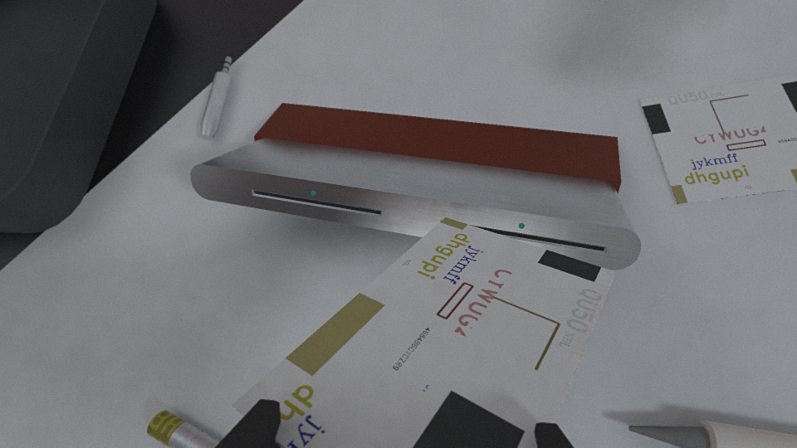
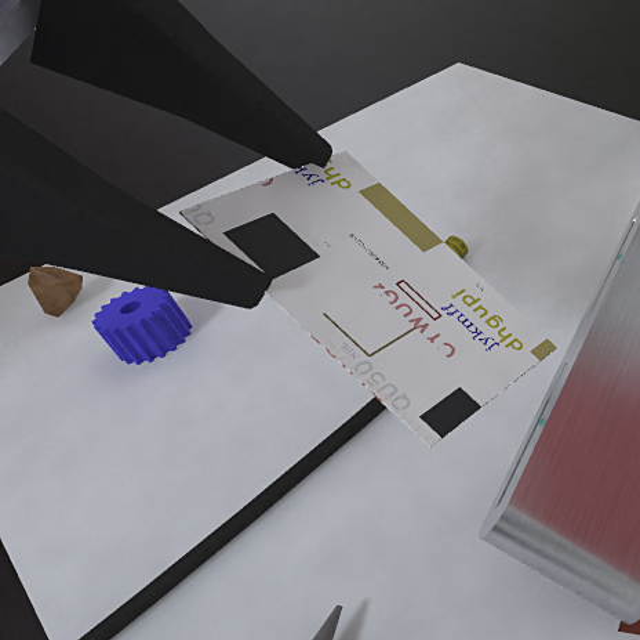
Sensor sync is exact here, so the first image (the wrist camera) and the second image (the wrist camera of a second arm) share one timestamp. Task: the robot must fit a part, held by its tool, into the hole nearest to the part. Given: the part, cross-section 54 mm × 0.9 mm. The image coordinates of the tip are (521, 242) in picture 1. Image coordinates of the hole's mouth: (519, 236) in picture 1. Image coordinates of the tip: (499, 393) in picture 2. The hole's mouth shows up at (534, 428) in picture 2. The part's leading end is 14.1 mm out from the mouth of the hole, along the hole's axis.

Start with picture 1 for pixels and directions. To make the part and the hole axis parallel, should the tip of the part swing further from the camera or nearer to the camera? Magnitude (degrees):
further, 6°

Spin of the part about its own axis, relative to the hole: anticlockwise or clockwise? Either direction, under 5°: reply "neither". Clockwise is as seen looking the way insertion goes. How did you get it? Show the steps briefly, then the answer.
Across its tip, its midline runs from (449, 219) to (610, 271)
Matched to the hole, that would run from (449, 218) to (610, 272)
So it's rolled about 1° anticlockwise
Final answer: neither

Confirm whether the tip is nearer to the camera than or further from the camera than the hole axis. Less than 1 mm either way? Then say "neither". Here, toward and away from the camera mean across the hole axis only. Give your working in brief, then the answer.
Picture 1: tip at (521, 242), hole at (519, 236)
Picture 2: tip at (499, 393), hole at (534, 428)
Let g be the gap along the axis, d the offset away from picture 1's camera, and s the offset to the right in picture 1
s ≈ 0.9 mm
In picture 1 it looks 1.8 mm out along the axis: 0.44 g + 0.9 d - 0.01 s = 1.8
In picture 2 it looks 13.1 mm out along the axis: 0.98 g + 0.13 d - 0.13 s = 13.1
Solving: g = 14.1 mm, d = -4.9 mm
Final answer: nearer

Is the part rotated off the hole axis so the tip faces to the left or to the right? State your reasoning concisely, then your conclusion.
Tip at (521, 242)
50 mm back along its center line: (439, 348)
If it were straight, that would be at (514, 351)
The difference has a component of 76.6 px to the left
At about 4.71 px/mm, that's 76.6 / 4.71 = 16.3 mm
Its back end leans asin(16.3 / 50) = 19° that way, so its tip points to the right
Final answer: right
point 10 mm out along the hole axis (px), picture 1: (518, 249)
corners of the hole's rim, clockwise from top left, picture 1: (444, 222), (602, 248), (601, 251), (444, 225)
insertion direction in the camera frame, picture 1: [0.29, -0.41, 0.86]
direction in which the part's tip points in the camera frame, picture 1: [0.58, -0.45, 0.68]
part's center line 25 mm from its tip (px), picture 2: (432, 331)
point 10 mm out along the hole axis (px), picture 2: (504, 409)
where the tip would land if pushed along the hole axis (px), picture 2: (542, 421)
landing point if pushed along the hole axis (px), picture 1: (523, 223)

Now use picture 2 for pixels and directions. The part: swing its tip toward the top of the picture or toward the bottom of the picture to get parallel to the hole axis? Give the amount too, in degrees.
up, 10°

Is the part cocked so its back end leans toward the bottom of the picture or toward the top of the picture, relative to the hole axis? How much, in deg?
up, 10°

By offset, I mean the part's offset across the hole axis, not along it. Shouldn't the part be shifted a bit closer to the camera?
No

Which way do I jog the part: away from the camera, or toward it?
away

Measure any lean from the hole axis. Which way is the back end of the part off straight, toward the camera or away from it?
Away from the camera, by 17°.

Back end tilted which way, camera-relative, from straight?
Away from the camera.
